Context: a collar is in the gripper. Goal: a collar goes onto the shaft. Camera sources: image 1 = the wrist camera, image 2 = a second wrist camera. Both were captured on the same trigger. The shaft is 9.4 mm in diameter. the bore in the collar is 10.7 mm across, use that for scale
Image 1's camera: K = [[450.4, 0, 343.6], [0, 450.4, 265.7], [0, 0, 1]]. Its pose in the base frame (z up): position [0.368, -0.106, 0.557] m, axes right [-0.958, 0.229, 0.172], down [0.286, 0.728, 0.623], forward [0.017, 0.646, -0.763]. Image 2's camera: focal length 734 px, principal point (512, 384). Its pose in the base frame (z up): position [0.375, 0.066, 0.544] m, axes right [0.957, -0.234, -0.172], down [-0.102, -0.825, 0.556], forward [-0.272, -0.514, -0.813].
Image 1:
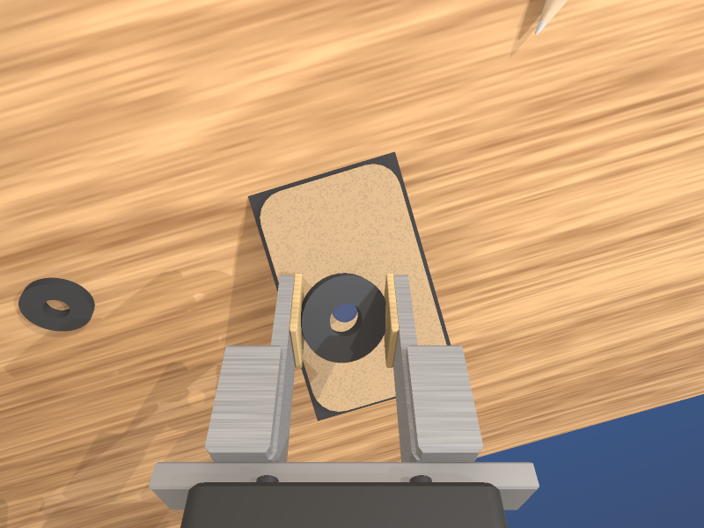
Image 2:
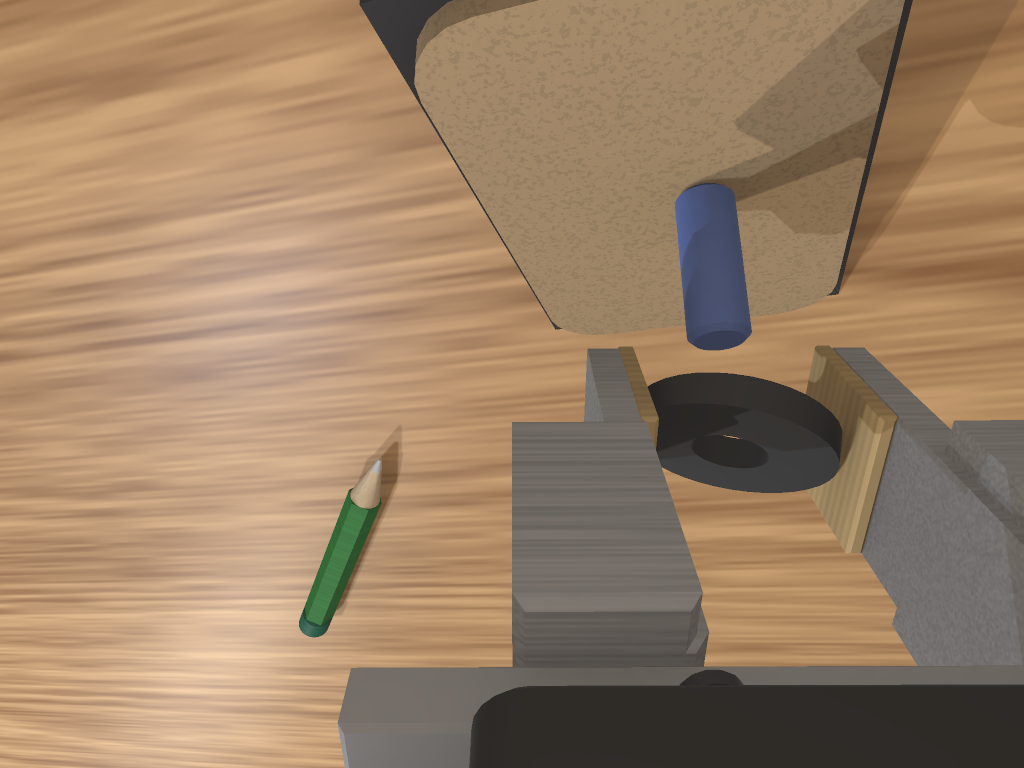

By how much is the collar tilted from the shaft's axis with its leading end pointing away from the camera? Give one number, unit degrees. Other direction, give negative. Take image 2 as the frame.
11
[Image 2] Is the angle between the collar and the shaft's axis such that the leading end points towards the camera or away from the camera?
away
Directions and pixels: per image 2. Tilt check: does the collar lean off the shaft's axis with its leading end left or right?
right
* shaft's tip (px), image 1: (344, 309)
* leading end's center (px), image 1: (342, 315)
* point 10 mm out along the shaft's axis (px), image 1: (344, 314)
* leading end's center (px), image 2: (734, 422)
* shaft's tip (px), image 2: (719, 340)
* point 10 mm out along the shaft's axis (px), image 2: (726, 404)
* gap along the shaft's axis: 12.7 mm
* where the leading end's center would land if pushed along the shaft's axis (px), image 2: (725, 340)
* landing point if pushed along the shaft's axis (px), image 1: (342, 309)
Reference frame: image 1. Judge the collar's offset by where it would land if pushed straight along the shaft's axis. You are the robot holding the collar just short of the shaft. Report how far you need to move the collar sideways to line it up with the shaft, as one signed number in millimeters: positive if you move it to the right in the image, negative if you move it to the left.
+0.8 mm
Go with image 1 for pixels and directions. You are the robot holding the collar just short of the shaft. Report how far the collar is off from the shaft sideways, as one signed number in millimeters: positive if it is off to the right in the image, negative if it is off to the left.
-0.8 mm
